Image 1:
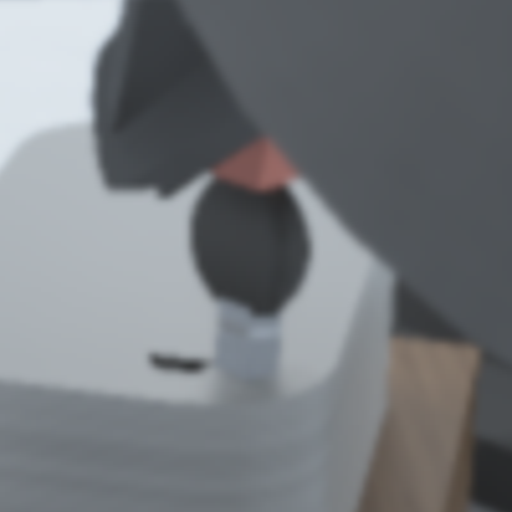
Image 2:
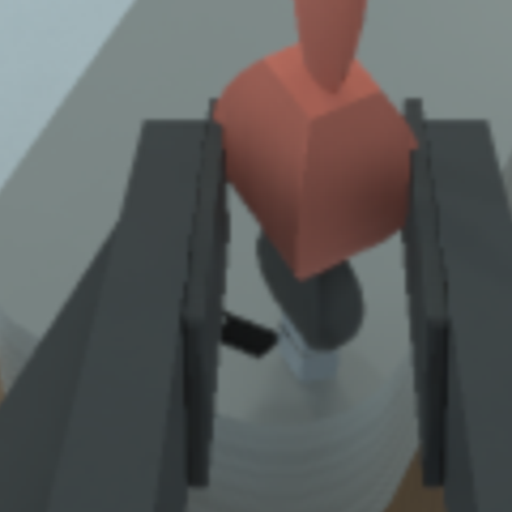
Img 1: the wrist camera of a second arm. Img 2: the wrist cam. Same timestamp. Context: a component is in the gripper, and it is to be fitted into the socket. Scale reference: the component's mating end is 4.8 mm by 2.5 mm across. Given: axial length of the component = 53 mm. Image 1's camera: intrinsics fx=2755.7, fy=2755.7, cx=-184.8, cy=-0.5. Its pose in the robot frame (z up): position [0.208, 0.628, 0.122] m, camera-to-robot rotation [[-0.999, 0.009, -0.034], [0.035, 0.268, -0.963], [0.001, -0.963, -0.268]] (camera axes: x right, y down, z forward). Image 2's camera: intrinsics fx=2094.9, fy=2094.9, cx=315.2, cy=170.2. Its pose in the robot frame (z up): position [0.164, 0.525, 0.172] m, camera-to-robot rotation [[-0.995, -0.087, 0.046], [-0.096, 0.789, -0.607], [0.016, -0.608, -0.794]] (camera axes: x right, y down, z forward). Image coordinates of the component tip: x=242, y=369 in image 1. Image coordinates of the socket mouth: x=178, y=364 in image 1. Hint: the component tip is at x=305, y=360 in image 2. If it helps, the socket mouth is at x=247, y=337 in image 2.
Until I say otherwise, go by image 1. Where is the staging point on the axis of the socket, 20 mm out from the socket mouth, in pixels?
x=188, y=103
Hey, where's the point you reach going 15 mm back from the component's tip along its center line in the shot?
x=252, y=170
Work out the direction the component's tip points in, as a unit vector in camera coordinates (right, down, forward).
[-0.02, 0.97, 0.22]
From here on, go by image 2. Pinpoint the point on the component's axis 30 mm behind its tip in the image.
x=321, y=80
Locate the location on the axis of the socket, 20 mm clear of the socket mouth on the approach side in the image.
x=245, y=170
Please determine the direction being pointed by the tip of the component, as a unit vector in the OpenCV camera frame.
[-0.04, 0.64, 0.77]
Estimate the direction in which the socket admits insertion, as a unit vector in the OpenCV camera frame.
[-0.02, 0.61, 0.79]
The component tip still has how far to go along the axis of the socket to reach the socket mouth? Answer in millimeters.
0 mm
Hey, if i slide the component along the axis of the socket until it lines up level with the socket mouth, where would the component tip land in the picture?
x=304, y=362
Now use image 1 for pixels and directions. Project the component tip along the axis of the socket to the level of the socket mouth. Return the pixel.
x=242, y=373
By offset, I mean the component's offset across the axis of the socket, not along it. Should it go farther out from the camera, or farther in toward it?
Farther out from the camera, 1 mm.
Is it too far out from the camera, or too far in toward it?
Too far in toward the camera, 1 mm.
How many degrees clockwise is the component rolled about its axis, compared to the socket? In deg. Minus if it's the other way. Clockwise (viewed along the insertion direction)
34
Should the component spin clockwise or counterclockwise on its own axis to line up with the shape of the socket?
Counterclockwise
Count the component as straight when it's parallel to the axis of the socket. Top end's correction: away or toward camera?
toward
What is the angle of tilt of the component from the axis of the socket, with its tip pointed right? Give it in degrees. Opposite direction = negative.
0
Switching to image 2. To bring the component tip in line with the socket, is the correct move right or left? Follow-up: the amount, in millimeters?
Left, 4 mm
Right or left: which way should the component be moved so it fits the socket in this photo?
left
